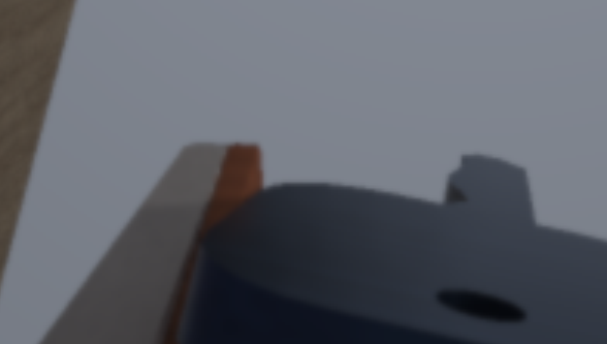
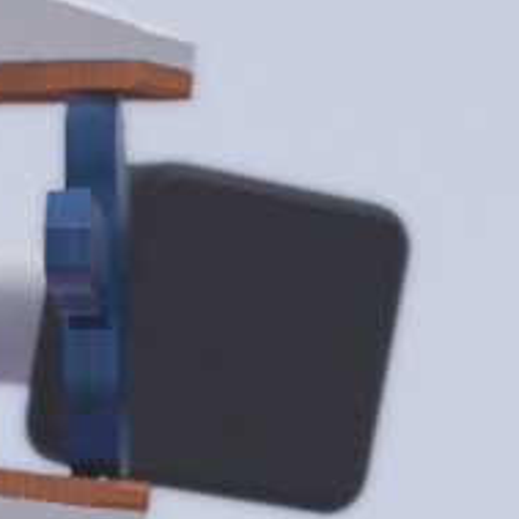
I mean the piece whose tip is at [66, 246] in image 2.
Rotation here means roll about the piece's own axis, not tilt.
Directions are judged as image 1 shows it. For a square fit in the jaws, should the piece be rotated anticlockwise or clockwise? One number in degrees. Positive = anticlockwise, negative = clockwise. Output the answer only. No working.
6
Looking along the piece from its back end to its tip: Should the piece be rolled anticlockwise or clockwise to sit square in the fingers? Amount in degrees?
Anticlockwise, 6°
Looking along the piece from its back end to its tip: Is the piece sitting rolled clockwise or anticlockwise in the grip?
Clockwise
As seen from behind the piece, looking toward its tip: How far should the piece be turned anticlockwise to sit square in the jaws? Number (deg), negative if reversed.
6
